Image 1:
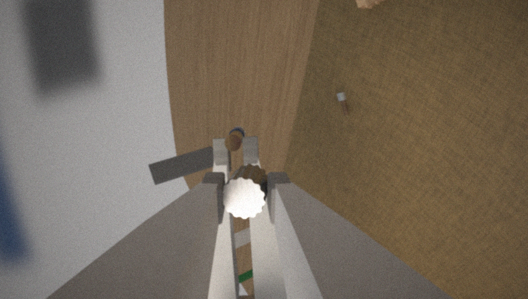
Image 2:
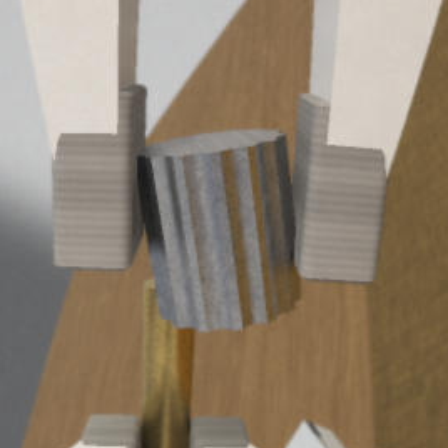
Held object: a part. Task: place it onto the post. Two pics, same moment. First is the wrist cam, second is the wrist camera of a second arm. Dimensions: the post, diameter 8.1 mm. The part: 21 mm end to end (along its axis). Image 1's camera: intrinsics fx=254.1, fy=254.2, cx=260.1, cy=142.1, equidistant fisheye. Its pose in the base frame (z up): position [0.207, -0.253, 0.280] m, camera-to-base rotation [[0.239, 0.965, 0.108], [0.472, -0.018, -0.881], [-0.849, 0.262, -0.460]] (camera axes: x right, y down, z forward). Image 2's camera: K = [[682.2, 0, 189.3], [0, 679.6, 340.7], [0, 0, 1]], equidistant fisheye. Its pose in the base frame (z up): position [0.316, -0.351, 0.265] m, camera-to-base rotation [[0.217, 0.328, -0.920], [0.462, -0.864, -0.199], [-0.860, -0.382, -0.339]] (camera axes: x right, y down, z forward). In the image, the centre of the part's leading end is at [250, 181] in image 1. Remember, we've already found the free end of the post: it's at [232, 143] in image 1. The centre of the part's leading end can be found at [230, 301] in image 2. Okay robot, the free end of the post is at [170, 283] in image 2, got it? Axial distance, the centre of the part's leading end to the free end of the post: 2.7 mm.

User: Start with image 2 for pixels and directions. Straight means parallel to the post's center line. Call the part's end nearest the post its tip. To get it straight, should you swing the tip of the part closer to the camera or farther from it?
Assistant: closer
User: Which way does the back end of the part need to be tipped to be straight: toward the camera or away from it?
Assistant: The back end needs to be tipped away from the camera.
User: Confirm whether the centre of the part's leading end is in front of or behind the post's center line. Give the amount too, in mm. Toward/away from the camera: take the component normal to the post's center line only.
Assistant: in front, 18.4 mm
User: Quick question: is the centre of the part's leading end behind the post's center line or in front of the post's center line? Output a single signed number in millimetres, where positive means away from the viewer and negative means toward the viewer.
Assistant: -18.4
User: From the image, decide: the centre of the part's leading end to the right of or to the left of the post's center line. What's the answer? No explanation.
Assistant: right
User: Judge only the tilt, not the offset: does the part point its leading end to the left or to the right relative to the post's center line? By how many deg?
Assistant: right, 10 degrees
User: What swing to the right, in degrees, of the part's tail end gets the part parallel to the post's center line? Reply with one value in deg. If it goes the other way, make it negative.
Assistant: 10
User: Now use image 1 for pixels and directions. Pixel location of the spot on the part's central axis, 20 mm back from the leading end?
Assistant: [242, 198]
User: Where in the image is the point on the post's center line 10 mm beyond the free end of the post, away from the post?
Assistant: [231, 145]
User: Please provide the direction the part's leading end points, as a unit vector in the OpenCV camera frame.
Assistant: [0.13, -0.19, 0.97]
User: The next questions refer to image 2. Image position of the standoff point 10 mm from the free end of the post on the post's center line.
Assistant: [172, 219]
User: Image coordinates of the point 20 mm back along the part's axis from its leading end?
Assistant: [209, 146]
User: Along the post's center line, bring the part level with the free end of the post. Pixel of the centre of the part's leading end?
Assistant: [229, 322]
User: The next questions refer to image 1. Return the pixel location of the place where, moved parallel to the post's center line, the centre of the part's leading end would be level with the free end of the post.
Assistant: [250, 180]
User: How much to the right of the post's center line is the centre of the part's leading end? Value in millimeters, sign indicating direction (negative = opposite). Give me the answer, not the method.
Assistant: 8.5
